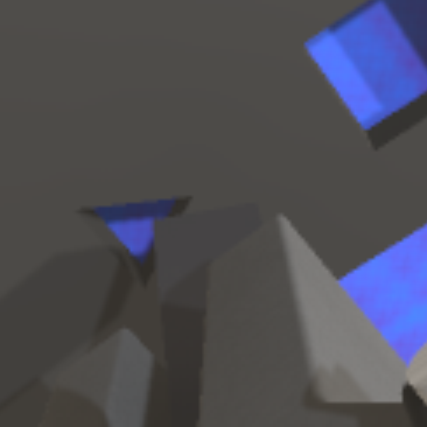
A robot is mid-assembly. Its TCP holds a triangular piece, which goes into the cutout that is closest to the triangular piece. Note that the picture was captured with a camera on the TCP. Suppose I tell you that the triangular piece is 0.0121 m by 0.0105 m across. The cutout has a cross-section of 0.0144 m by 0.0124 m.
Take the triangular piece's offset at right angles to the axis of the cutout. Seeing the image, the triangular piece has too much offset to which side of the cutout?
The right

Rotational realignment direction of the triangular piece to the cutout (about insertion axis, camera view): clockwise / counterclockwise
clockwise

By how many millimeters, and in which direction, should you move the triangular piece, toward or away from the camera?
4.0 mm away from the camera
